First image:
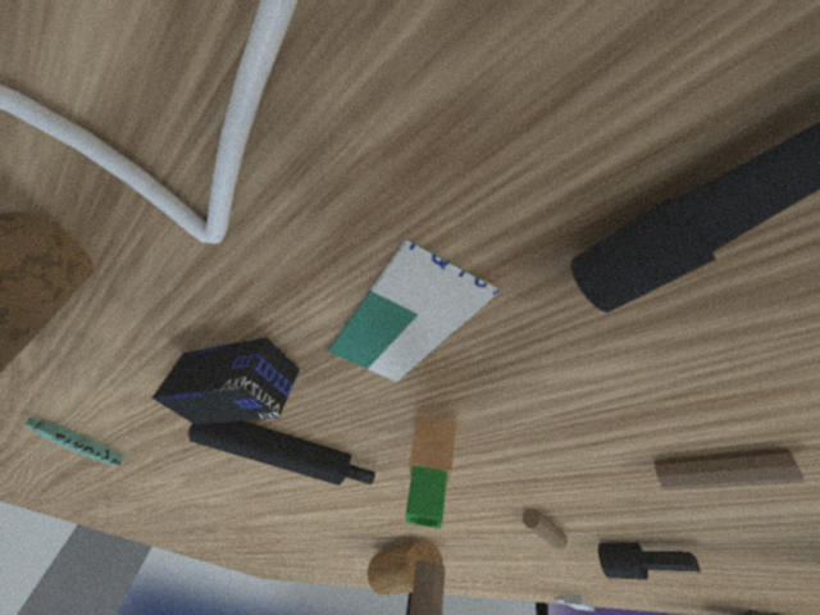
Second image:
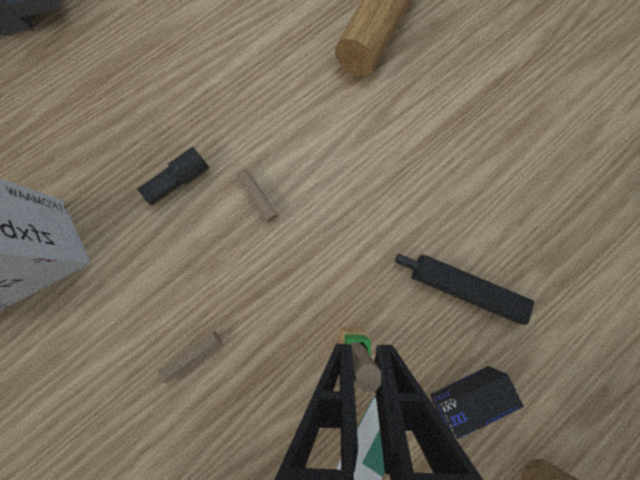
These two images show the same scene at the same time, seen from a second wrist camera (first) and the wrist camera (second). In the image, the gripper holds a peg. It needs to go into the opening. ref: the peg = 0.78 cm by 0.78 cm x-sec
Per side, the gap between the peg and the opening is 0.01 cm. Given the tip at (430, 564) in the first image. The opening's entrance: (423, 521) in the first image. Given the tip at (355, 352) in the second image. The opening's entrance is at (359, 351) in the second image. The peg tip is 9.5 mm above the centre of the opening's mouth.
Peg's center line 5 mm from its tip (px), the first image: (428, 587)
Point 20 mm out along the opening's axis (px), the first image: (412, 611)
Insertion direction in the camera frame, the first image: [0.16, -0.72, 0.68]
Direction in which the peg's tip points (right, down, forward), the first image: [0.15, -0.70, 0.70]
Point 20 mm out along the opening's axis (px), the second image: (368, 362)
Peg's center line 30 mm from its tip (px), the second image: (367, 376)
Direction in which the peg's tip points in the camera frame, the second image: [-0.01, 0.15, 0.99]
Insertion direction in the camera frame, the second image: [-0.03, 0.18, 0.98]
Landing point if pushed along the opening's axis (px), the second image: (352, 347)
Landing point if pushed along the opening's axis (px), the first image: (434, 525)
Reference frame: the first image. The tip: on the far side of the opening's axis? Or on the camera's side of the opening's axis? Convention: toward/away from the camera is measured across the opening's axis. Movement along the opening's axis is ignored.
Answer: Far side
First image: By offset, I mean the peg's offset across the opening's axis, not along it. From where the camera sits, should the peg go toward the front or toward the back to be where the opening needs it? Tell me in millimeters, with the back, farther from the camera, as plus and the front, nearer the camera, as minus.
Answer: -1.5 mm
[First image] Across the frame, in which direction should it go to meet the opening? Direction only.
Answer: left
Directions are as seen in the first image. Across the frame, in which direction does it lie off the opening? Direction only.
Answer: right
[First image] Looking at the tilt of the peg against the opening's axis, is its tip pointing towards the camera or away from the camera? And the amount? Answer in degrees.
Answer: Away, 2 degrees
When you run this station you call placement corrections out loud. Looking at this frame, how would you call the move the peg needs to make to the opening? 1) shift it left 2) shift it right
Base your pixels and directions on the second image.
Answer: 2
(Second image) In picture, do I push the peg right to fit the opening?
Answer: Yes
